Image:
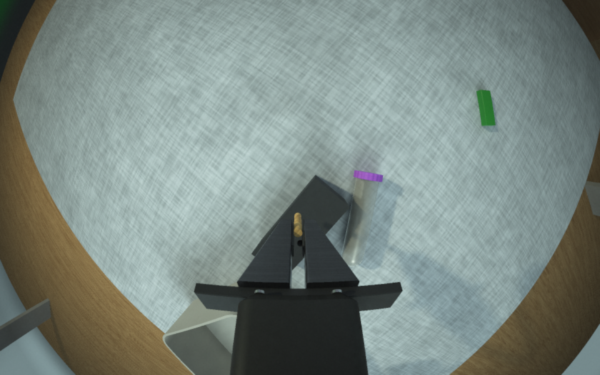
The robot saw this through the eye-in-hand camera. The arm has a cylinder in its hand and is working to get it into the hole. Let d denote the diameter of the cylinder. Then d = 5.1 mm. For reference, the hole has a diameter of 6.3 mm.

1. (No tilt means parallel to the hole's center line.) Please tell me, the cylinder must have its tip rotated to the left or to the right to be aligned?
To the right.

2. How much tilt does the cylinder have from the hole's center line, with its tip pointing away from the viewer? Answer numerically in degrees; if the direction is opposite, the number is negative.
+2

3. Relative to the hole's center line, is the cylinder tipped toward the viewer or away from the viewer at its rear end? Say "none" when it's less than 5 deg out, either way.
none

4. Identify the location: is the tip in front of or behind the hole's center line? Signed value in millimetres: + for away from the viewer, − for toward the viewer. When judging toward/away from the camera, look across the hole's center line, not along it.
-27.5

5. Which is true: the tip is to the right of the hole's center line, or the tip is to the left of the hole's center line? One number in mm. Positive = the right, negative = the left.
-8.0

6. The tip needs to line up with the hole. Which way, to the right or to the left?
right

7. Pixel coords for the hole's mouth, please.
(300, 243)

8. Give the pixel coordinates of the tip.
(297, 216)

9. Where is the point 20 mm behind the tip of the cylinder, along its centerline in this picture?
(297, 222)

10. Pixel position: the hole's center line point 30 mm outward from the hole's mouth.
(297, 257)

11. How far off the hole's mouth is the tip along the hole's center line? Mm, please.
17.3 mm

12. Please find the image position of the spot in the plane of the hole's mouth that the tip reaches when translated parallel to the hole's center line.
(299, 211)

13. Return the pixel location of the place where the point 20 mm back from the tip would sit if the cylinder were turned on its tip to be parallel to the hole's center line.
(295, 223)

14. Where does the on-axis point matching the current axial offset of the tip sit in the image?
(298, 250)
